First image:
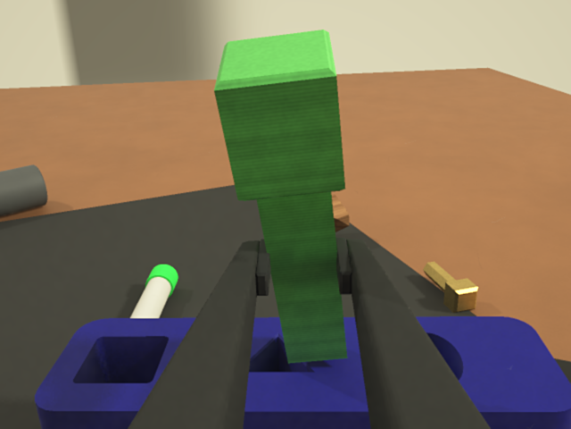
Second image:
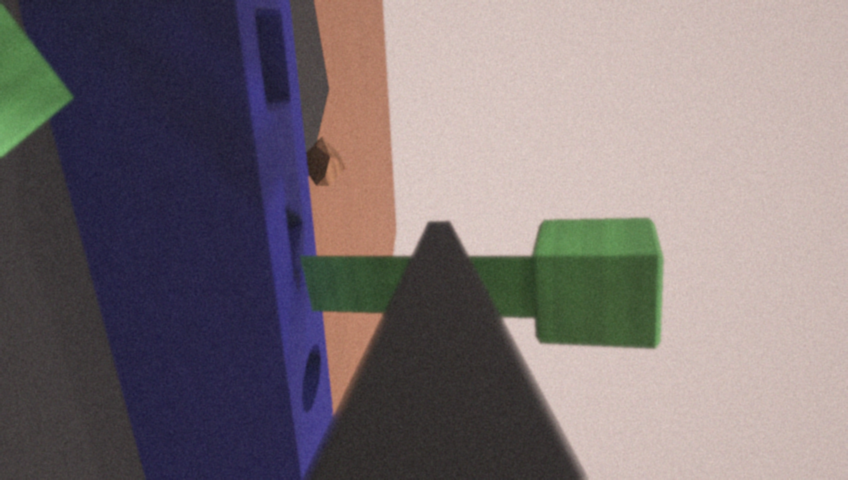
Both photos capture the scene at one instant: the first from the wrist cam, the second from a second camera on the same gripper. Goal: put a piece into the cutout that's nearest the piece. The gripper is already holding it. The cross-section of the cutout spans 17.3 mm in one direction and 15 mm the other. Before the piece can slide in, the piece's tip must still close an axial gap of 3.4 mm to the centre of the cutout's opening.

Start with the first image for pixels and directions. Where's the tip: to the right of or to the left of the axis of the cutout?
Right
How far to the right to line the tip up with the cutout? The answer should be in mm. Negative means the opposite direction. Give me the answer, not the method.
-10.0
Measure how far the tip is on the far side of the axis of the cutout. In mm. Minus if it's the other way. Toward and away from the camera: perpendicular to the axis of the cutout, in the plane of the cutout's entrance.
-0.7
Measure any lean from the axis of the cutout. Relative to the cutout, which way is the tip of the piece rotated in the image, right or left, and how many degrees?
Right, 6 degrees
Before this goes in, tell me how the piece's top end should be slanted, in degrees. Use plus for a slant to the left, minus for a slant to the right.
-6°
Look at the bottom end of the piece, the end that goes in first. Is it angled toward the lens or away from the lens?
away
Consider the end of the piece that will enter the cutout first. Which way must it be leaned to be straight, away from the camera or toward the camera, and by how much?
Toward the camera, 15°
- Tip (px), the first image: (317, 347)
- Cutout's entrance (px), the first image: (276, 358)
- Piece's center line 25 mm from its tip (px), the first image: (306, 271)
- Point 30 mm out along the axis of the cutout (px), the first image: (271, 247)
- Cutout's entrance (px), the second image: (295, 235)
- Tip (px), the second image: (314, 276)
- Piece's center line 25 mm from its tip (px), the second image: (416, 277)
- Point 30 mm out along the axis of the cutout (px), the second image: (427, 232)
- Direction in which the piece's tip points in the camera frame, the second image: [-0.95, 0.01, 0.30]
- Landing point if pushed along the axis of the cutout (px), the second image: (299, 276)
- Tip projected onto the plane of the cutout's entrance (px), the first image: (317, 358)
